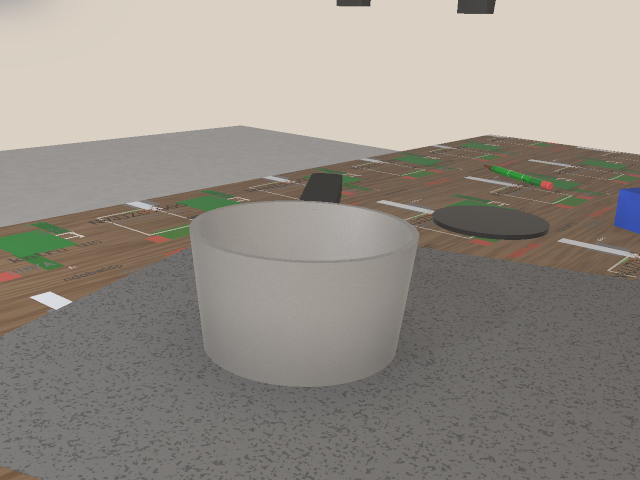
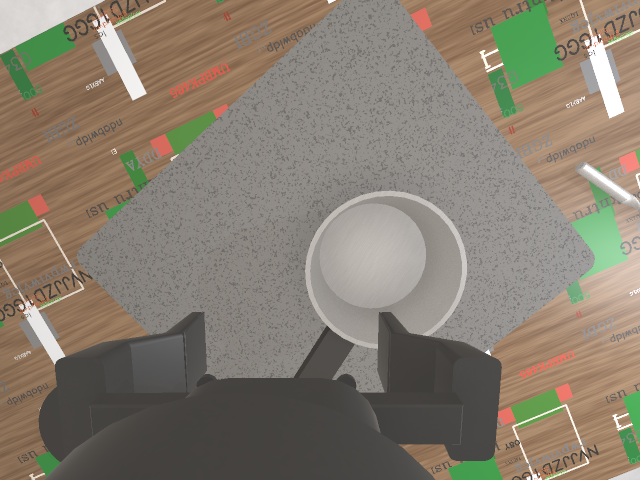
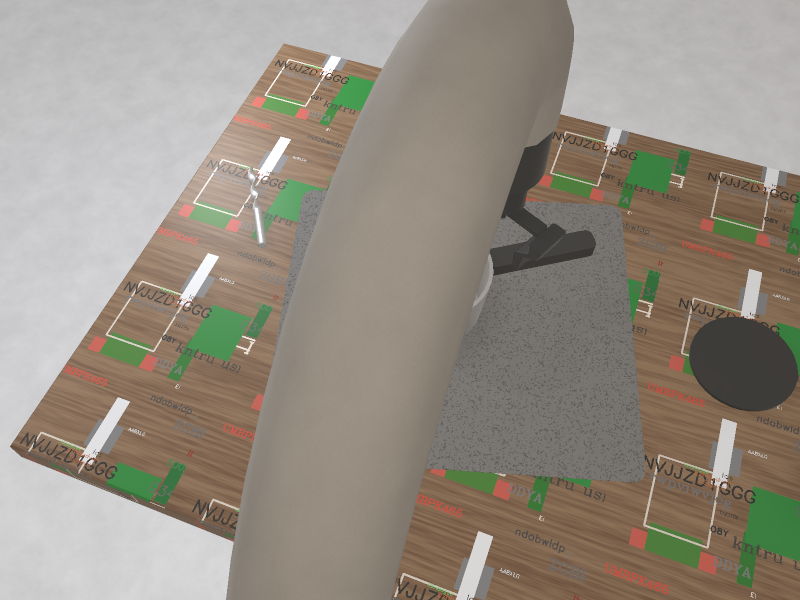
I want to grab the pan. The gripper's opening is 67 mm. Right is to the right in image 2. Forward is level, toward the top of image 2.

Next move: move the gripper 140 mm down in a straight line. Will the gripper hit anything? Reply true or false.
false
